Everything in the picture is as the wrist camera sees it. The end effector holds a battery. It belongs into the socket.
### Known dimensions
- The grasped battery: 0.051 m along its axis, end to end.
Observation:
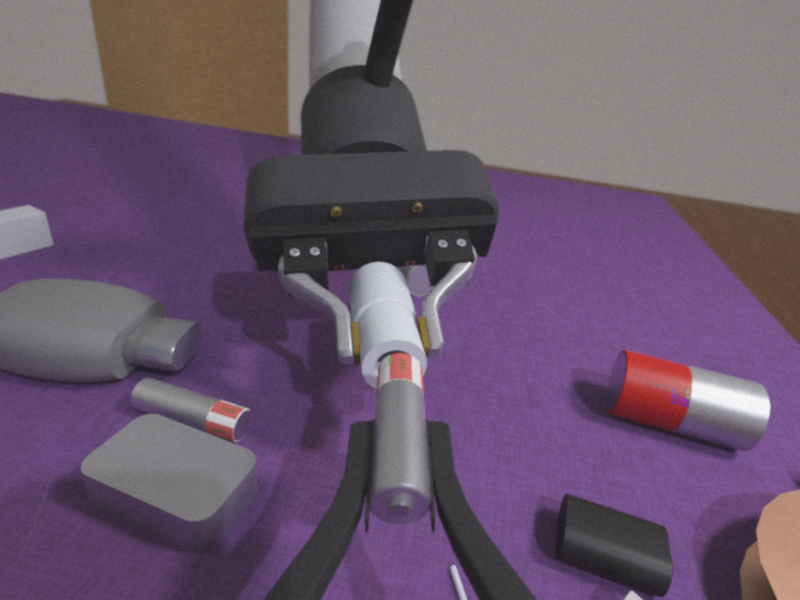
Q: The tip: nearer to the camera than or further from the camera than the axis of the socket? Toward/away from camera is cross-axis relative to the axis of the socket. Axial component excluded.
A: Nearer

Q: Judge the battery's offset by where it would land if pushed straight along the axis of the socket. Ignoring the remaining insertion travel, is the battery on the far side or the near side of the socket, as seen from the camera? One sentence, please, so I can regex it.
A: It is on the near side.

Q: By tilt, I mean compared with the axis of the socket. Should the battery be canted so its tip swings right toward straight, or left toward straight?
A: Left

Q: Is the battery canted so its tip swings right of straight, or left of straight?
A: Right

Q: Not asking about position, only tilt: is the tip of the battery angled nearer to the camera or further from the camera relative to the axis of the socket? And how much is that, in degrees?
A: 2° further

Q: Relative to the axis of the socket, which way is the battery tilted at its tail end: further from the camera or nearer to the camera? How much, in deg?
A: 2° nearer
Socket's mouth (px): (394, 366)
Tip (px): (399, 371)
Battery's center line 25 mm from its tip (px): (399, 427)
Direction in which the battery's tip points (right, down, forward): [0.00, -0.49, 0.87]
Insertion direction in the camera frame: [-0.14, -0.50, 0.85]
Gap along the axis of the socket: 17.3 mm
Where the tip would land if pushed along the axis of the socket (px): (392, 340)
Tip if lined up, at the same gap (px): (401, 398)
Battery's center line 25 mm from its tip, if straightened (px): (413, 427)
